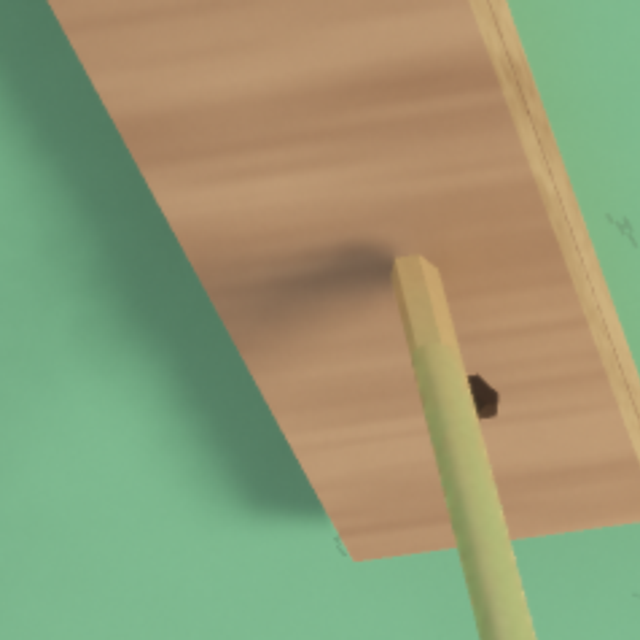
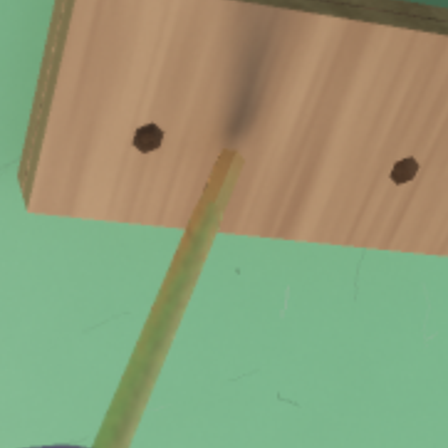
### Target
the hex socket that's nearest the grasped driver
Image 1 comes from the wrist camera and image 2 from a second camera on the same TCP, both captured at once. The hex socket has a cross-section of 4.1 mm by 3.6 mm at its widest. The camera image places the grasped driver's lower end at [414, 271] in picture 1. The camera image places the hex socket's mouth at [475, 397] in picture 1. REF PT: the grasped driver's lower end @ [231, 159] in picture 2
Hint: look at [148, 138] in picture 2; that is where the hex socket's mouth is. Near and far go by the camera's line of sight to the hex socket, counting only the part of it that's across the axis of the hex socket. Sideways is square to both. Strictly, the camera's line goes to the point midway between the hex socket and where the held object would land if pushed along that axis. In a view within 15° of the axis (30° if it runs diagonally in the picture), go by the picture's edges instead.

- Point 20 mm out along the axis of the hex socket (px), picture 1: [396, 493]
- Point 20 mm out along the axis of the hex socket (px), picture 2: [188, 235]
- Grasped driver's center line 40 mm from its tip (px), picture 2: [129, 402]
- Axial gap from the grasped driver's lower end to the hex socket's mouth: 1.8 mm
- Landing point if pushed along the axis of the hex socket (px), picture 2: [227, 150]
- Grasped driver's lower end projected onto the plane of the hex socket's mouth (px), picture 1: [421, 265]

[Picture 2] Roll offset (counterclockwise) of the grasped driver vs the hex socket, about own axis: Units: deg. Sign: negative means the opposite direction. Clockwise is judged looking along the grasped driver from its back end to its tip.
-7

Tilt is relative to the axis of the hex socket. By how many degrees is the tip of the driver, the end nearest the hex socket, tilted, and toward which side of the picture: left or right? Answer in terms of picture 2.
30° to the right

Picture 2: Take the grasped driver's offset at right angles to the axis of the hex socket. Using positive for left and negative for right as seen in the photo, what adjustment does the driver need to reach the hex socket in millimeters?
+7.9 mm

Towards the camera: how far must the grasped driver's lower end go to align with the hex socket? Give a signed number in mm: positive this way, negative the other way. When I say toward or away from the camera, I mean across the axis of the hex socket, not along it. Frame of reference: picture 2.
6.8

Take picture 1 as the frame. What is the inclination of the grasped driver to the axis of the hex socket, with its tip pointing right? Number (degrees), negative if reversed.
-17

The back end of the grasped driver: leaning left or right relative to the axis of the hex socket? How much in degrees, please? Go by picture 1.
Right, 17°
